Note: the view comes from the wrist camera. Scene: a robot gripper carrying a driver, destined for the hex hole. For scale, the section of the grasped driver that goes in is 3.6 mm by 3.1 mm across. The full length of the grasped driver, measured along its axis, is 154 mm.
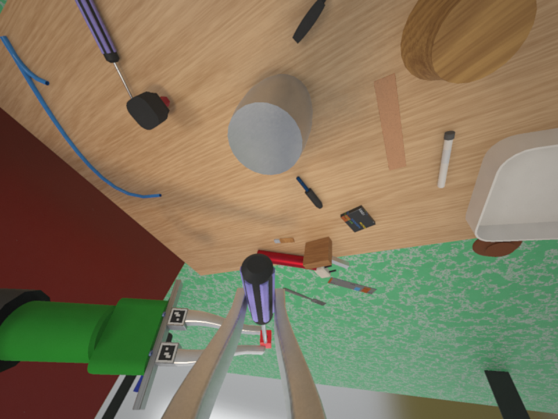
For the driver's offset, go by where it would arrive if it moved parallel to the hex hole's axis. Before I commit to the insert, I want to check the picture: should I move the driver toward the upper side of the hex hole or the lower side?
Move it toward the upper side in the picture.
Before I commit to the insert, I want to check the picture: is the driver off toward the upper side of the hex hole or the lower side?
It's off toward the lower side in the picture.
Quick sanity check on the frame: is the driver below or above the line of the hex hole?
Below
